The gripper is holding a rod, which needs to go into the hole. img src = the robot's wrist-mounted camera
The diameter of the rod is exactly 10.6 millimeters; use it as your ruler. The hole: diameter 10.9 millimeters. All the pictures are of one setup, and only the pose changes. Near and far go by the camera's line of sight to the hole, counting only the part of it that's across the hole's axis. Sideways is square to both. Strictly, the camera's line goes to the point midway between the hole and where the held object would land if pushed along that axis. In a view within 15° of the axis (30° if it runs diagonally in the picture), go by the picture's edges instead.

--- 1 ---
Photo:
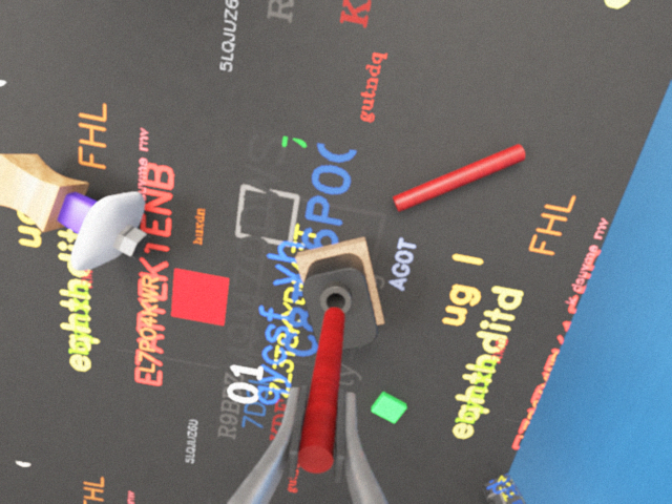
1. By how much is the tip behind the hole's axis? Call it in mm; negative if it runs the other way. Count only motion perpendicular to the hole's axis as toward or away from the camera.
0.1
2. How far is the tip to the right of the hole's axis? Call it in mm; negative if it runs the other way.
-0.1

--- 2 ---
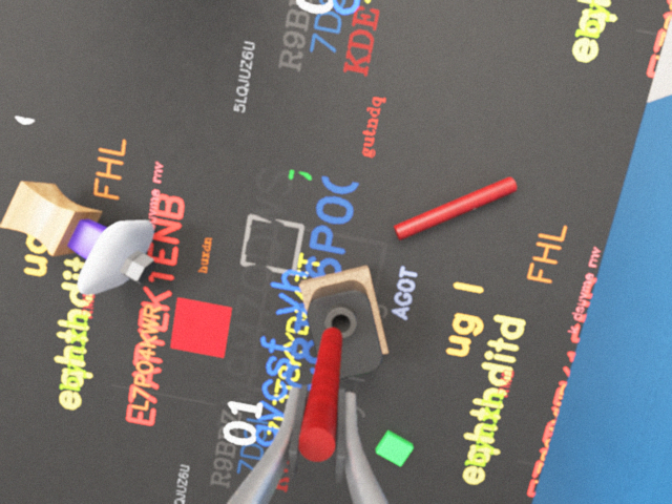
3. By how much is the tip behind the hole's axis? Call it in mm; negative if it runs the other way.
2.5
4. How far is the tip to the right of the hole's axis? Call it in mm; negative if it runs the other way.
-4.4

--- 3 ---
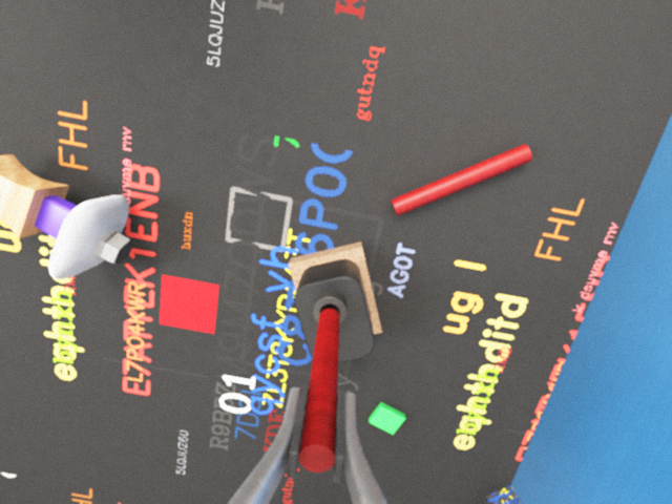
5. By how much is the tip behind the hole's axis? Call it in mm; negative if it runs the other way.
0.0
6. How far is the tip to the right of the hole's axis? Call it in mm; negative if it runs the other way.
0.1

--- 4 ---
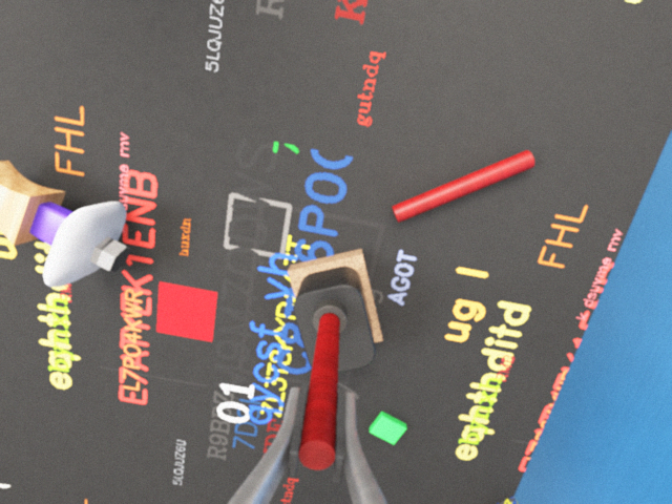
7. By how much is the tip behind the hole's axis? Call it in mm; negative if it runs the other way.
0.0
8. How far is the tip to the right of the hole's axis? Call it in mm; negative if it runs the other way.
0.0

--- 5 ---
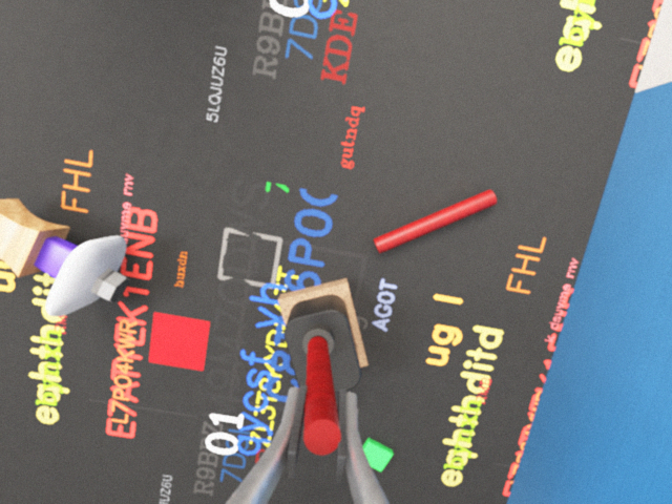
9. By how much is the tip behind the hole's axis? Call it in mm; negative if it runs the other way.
-4.6

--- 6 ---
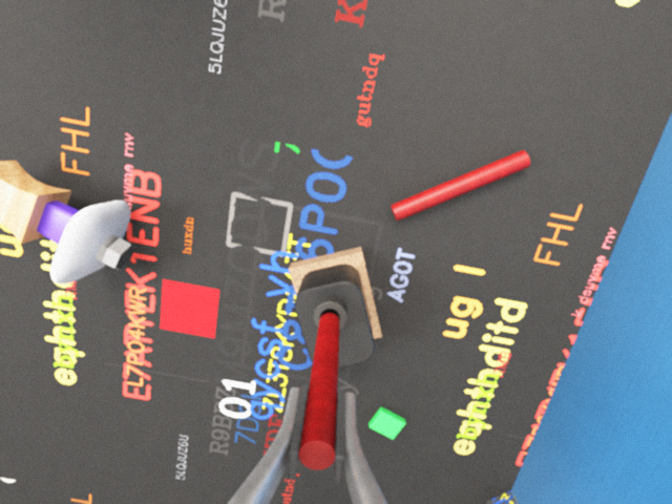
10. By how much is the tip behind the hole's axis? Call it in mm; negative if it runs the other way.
0.0
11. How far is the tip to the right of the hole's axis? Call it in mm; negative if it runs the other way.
0.0

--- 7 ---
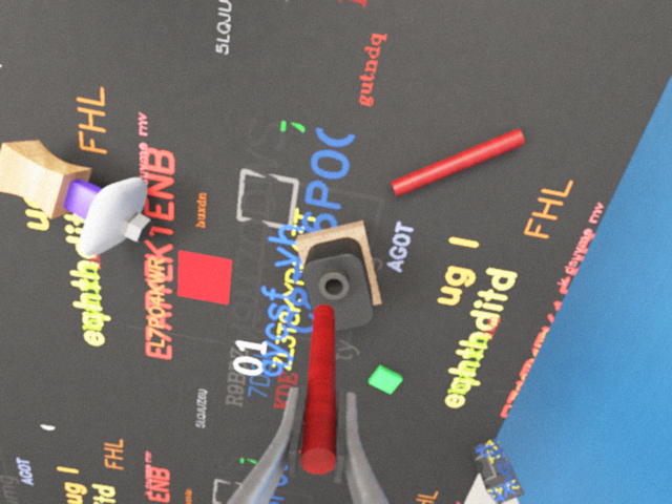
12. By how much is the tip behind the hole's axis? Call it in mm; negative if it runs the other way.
0.6
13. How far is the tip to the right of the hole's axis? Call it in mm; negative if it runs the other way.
-3.7

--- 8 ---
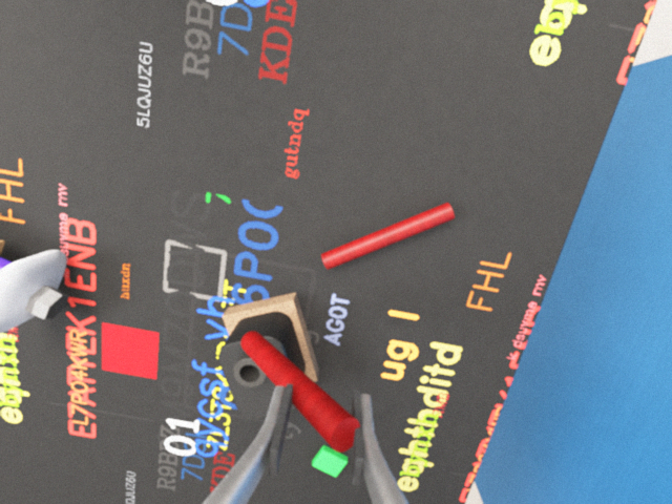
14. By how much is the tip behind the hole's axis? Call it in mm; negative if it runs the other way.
-24.0
